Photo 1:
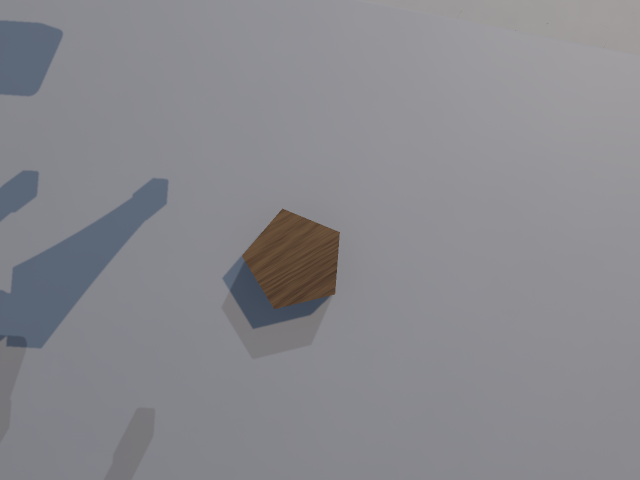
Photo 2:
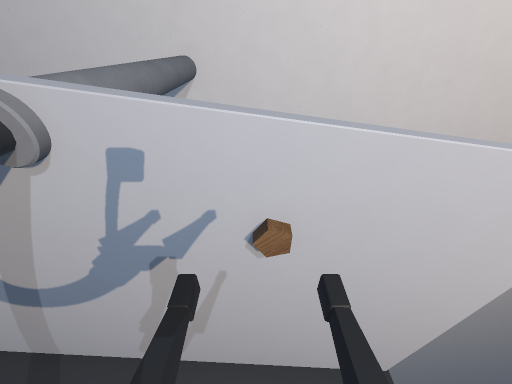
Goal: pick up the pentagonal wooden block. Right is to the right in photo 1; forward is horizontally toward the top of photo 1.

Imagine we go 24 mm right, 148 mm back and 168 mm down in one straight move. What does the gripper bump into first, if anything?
The pentagonal wooden block
